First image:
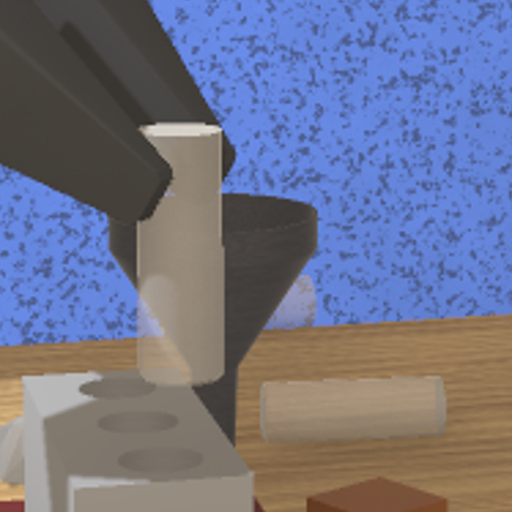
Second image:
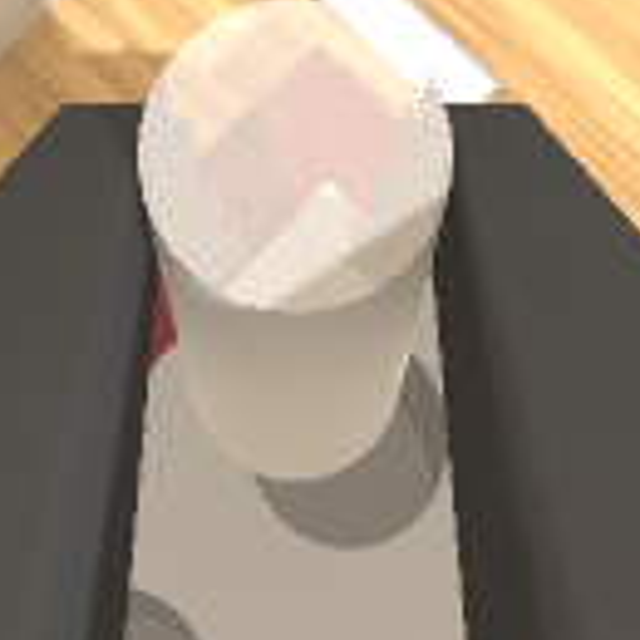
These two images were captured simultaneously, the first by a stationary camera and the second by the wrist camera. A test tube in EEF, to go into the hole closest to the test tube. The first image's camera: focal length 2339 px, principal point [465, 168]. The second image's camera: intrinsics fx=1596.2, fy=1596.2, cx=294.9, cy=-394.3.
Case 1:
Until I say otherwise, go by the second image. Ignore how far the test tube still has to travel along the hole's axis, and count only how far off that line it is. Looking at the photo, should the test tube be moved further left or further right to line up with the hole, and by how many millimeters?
Further right, 5.1 mm
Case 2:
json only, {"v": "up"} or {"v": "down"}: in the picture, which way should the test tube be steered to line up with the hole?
{"v": "down"}
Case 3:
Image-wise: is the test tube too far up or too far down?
Too far up
